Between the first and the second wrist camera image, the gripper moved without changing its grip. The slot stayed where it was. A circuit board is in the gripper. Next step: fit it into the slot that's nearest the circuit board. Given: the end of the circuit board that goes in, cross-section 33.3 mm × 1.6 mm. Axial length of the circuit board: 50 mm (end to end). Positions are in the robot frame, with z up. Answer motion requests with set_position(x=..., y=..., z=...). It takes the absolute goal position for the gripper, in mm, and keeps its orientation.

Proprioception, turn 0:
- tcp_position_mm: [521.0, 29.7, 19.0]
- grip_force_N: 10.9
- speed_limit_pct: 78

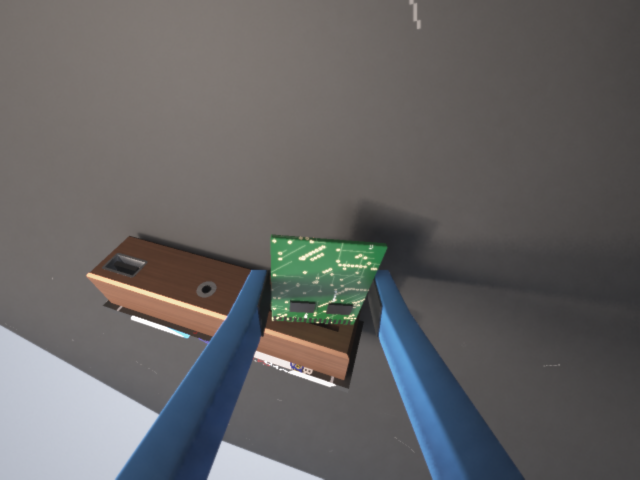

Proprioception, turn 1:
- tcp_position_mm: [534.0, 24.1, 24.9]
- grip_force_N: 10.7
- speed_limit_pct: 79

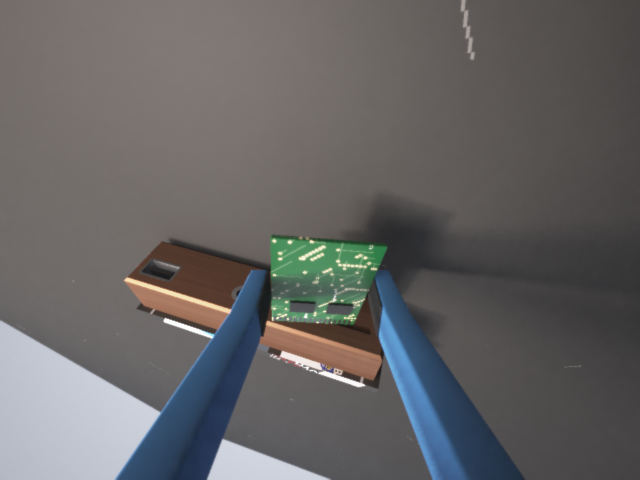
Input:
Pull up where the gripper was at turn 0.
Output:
[521.0, 29.7, 19.0]
